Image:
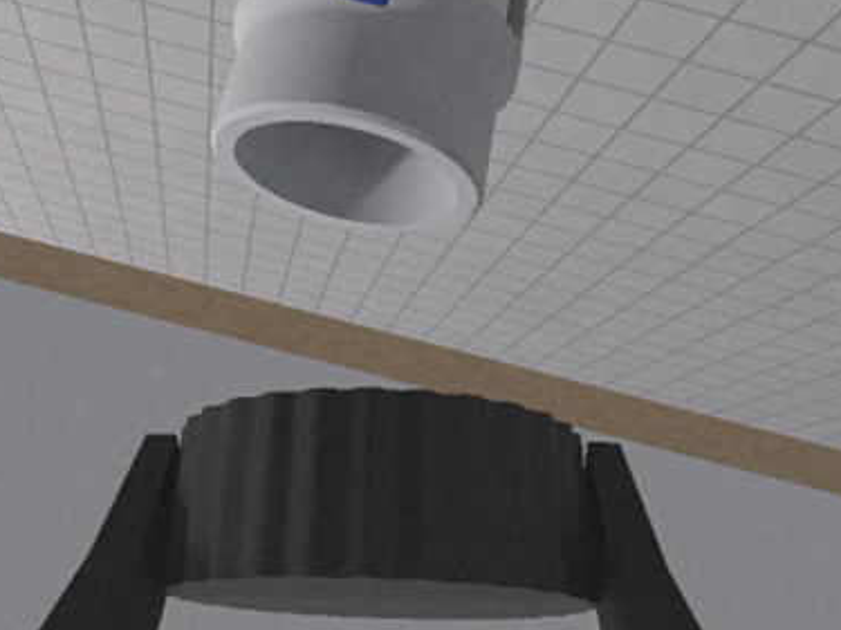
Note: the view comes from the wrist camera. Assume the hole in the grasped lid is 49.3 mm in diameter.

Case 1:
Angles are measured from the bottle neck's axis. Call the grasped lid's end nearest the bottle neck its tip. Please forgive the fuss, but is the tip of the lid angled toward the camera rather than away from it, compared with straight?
No
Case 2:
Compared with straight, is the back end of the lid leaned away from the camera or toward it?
Toward the camera
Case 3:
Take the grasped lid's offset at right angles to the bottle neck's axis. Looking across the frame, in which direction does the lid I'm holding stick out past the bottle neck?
To the right.
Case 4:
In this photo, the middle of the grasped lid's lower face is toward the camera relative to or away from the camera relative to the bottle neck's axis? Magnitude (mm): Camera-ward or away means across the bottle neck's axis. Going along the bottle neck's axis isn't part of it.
14.8 mm toward
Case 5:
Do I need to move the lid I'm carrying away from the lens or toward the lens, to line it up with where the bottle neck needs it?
I need to move it away from the lens.
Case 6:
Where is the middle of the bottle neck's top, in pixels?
(344, 177)
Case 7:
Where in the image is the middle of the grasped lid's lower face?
(380, 442)
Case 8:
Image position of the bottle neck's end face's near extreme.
(351, 117)
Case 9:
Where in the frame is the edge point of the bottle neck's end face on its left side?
(215, 148)
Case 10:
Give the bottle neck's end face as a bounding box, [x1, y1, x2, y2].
[215, 110, 476, 232]
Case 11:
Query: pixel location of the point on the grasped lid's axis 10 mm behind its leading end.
(379, 525)
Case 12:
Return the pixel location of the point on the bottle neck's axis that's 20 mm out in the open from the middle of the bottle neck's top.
(317, 289)
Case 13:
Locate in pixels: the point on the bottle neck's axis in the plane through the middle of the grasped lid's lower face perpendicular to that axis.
(281, 435)
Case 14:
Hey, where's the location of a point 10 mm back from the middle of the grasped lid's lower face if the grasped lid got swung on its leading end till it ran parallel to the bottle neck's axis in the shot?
(365, 524)
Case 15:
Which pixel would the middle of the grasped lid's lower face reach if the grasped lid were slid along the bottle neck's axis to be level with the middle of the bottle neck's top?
(433, 159)
